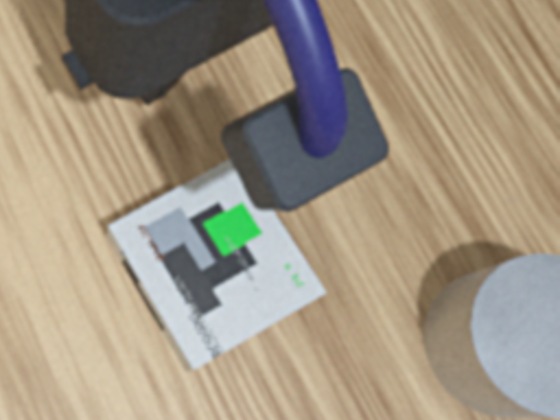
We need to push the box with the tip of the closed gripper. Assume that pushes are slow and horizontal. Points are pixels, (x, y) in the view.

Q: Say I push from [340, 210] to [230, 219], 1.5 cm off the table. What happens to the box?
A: It slides, and turns counterclockwise by about 15° (seen from above).
